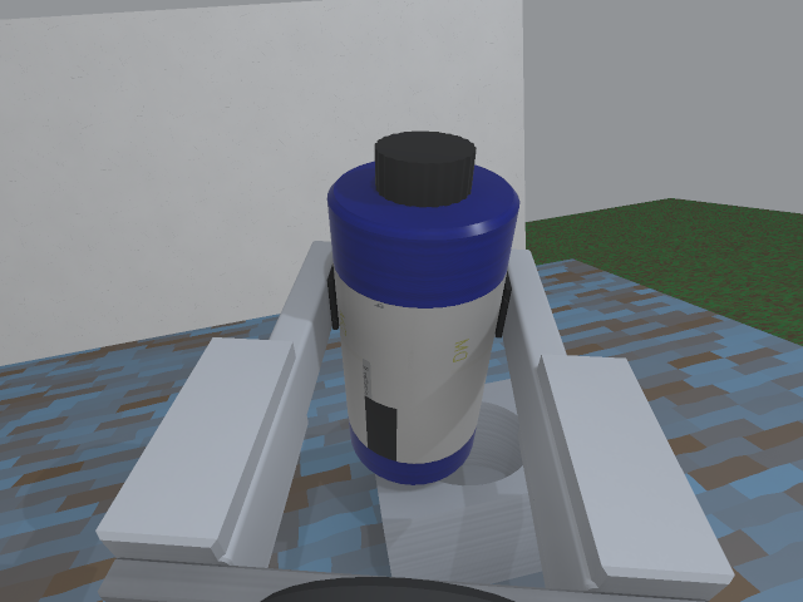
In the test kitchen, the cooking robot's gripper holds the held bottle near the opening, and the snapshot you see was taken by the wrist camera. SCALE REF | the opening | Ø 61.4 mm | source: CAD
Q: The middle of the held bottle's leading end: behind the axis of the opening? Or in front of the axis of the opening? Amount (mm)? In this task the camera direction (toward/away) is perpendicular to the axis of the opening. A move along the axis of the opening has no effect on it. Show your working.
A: Bottom at [411, 429], opening at [465, 437]
Gap along the axis ≈ 11.9 mm
Pushed straight in, it lands at [414, 450]
Its miss has a component of 8.6 px toward the viewer
Scale that way ≈ 1.4 px/mm
Offset = 8.6 / 1.4 = 6.1 mm
Answer: 6.1 mm in front
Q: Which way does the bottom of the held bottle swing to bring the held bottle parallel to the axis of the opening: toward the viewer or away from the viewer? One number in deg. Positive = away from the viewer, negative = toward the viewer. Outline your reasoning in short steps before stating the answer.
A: If it were straight, the held bottle would be seen about 53° from end-on
It's seen about 36° from end-on
Its top leans 53 - 36 = 17° toward the viewer, so its bottom points away from the viewer
Answer: -17
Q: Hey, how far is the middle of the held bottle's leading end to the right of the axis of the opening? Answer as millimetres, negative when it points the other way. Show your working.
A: Bottom at [411, 429], opening at [465, 437]
Gap along the axis ≈ 11.9 mm
Pushed straight in, it lands at [414, 450]
Its miss has a component of 52.4 px to the left
Scale that way ≈ 2.1 px/mm
Offset = 52.4 / 2.1 = 25.0 mm
Answer: -25.0
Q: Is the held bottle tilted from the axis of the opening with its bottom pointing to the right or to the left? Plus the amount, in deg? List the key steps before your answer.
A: Bottom at [411, 429]
50 mm back along its center line: [415, 350]
If it were straight, that would be at [399, 331]
The difference has a component of 15.8 px to the right
At about 2.46 px/mm, that's 15.8 / 2.46 = 6.4 mm
Its top leans asin(6.4 / 50) = 7° that way, so its bottom points to the left
Answer: 7° left
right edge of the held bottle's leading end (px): [468, 428]
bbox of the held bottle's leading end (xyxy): [354, 385, 468, 482]
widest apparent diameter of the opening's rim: 130 px
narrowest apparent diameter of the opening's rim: 85 px
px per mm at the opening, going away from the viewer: 1.4
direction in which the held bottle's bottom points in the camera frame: [-0.01, 0.79, 0.61]
